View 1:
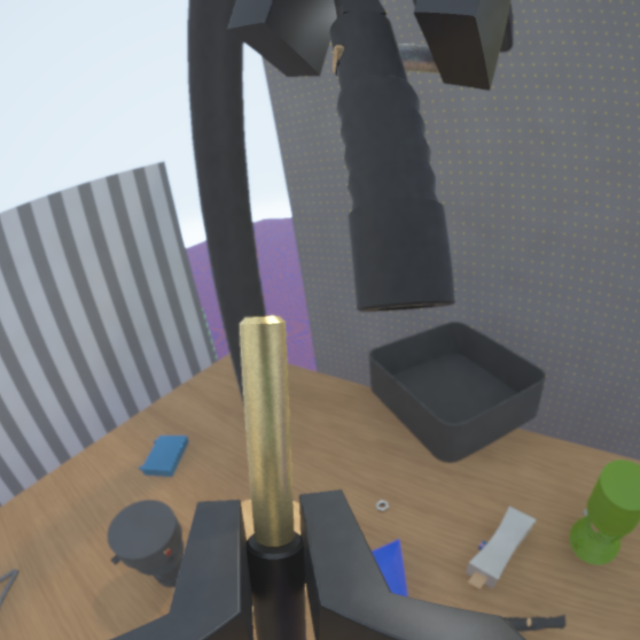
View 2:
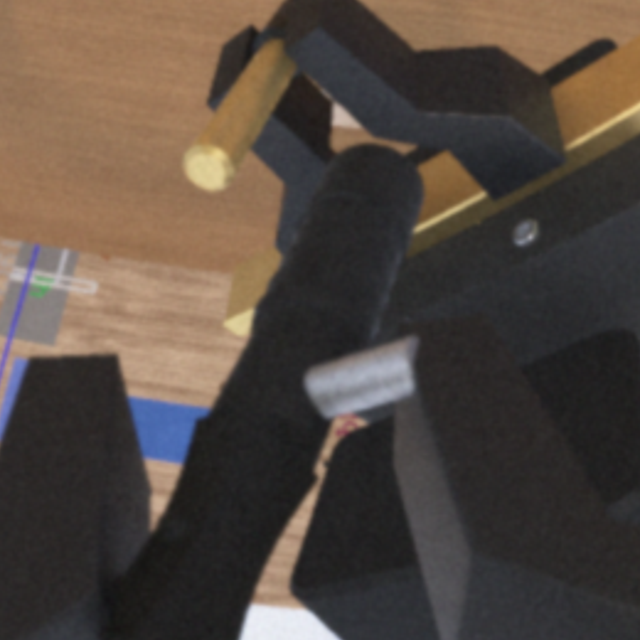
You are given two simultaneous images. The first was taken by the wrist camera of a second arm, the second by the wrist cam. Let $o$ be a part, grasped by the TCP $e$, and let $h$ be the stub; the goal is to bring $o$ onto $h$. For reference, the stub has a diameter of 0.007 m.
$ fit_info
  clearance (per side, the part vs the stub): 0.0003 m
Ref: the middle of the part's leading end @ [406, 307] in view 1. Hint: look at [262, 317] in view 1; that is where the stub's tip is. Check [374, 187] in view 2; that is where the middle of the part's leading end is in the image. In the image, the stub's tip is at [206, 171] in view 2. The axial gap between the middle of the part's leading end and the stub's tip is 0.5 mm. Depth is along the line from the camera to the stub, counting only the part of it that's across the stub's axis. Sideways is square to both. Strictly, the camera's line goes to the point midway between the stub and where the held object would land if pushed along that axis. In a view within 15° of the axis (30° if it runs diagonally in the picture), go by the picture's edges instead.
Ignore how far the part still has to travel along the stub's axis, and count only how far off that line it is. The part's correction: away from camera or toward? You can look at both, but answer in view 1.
Away from the camera.
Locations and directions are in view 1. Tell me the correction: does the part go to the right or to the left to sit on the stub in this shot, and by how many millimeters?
To the left, 19.9 millimeters
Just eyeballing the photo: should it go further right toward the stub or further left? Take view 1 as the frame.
It should go further left.
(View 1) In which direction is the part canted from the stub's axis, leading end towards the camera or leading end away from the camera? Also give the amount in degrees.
Towards, 3°
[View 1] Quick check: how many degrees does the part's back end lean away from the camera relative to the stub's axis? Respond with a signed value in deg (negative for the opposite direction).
3
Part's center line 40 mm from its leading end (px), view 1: [365, 48]
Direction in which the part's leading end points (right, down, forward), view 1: [0.07, 1.00, 0.02]
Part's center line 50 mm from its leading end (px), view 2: [233, 501]
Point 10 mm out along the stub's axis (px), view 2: [179, 213]
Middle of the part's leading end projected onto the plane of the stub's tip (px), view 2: [375, 184]
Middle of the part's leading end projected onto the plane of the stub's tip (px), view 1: [406, 312]
